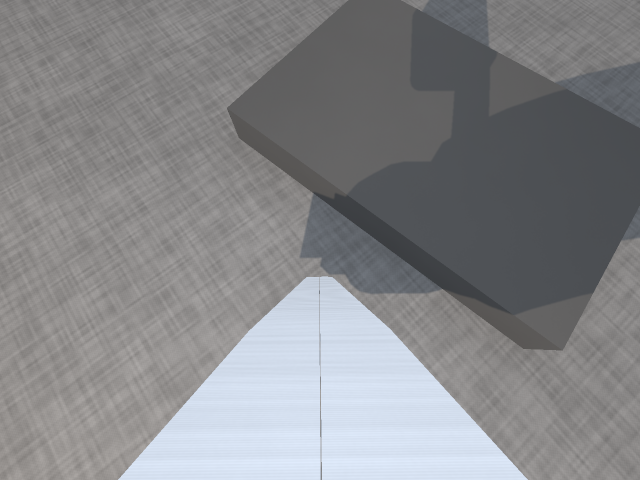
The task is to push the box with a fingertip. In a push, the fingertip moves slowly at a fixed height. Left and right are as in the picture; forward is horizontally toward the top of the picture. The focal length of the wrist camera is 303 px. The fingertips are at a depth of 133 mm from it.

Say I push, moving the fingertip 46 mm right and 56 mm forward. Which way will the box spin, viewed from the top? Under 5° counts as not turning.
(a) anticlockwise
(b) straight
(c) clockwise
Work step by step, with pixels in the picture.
The push goes from (319, 280) to (411, 168).
In the picture, it goes mostly up.
The center of mass is at (435, 141). Projected to the push's height, it's at (438, 136).
The push's line passes through the center of mass.
Pushing up, through the center of mass, slides it with almost no turn.
Answer: b
